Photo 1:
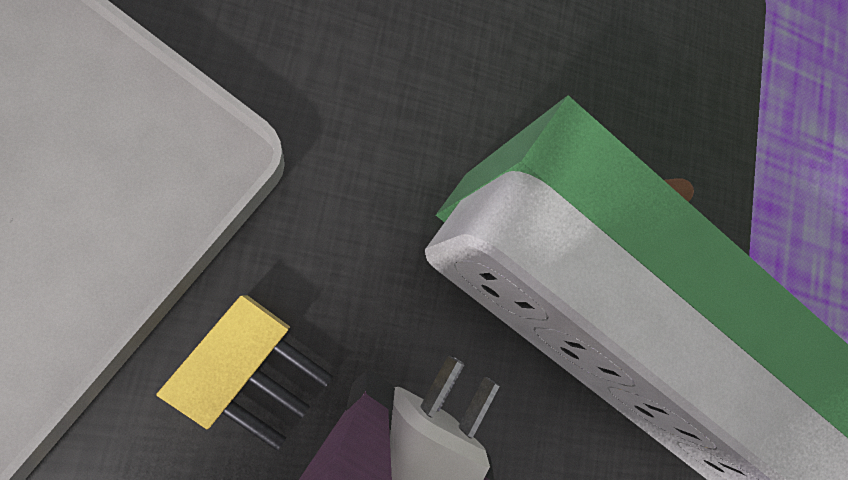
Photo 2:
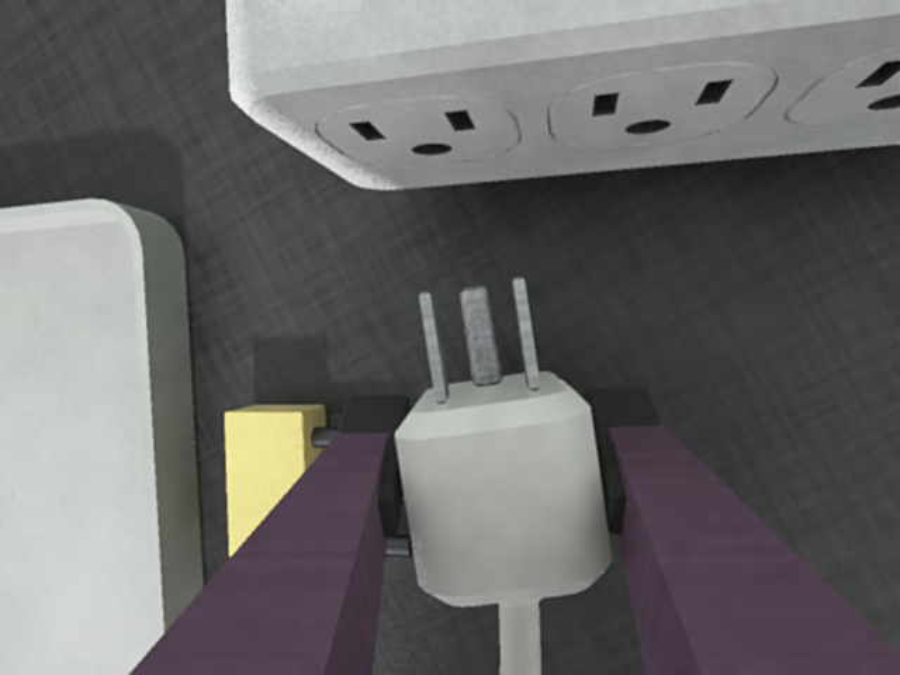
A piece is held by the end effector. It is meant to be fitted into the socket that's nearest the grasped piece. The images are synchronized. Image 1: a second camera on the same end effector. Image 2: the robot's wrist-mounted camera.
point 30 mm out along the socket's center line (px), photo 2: (431, 350)
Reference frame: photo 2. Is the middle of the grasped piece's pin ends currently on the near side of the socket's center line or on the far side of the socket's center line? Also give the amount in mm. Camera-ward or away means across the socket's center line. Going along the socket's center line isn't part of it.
far side, 3.4 mm
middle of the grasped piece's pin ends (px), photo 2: (472, 286)
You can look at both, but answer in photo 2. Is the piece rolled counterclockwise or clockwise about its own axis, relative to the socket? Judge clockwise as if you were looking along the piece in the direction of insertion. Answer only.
clockwise
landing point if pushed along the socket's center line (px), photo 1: (506, 302)
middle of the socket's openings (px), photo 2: (422, 137)
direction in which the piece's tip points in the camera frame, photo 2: [-0.15, -0.99, -0.04]
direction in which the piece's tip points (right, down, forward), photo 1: [0.50, -0.85, 0.18]
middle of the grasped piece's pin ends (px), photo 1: (466, 364)
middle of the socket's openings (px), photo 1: (498, 291)
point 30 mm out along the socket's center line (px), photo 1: (436, 384)
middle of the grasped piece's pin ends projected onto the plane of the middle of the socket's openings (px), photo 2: (466, 142)
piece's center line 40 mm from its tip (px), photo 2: (512, 551)
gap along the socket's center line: 21.0 mm
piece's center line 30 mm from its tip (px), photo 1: (410, 466)
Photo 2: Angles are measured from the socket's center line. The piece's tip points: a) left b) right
a
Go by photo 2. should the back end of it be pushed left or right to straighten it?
left
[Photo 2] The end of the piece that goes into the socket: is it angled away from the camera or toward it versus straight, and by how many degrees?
Toward the camera, 1.8°
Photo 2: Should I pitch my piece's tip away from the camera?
Yes.
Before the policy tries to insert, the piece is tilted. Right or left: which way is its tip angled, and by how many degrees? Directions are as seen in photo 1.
Left, 4.5 degrees
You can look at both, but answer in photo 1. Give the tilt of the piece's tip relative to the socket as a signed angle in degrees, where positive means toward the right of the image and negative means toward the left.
-4.5°
